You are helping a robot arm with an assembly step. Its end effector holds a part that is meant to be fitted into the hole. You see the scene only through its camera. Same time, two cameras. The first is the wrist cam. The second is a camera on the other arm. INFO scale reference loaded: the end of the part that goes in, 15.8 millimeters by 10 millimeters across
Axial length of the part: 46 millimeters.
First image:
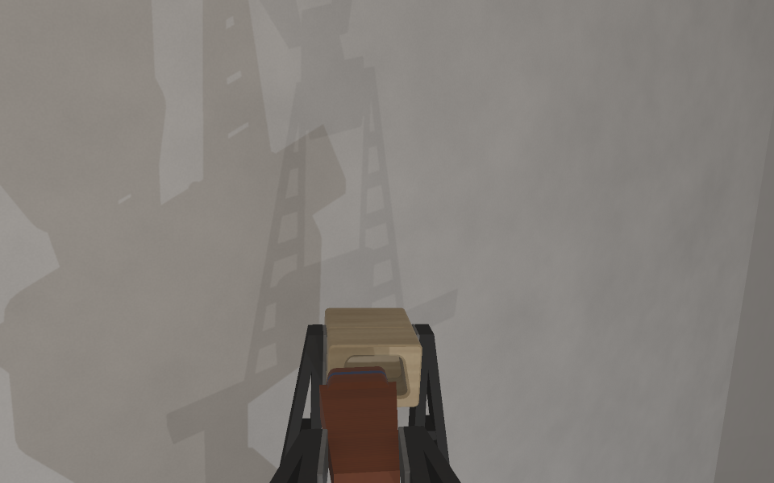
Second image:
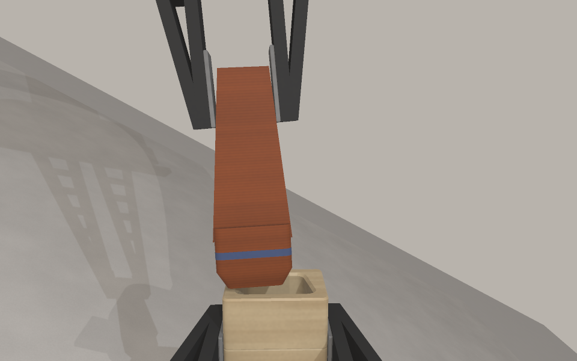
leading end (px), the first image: (356, 382)
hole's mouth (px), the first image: (374, 377)
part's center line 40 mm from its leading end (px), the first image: (365, 468)
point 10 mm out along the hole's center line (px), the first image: (379, 398)
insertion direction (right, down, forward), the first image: [-0.13, -0.24, 0.96]
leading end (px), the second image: (255, 281)
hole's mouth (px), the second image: (275, 282)
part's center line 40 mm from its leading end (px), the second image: (244, 95)
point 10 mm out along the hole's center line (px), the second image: (275, 239)
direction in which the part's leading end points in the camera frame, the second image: [0.05, 0.99, 0.10]
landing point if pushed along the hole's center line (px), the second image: (255, 284)
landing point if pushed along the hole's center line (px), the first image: (356, 381)

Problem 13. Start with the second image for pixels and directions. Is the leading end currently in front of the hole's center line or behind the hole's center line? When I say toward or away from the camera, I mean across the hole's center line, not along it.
in front

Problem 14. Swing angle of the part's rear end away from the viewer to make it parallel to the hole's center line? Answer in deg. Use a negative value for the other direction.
-6

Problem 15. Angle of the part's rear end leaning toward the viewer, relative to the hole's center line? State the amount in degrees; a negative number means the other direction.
-6

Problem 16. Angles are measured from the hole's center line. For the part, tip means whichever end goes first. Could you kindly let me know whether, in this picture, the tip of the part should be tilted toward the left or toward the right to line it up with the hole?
The tip should be tilted toward the left.

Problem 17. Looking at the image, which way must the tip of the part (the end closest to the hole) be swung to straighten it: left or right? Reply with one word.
left

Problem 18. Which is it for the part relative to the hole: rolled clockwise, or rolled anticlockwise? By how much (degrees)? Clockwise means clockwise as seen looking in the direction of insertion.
anticlockwise, 3°
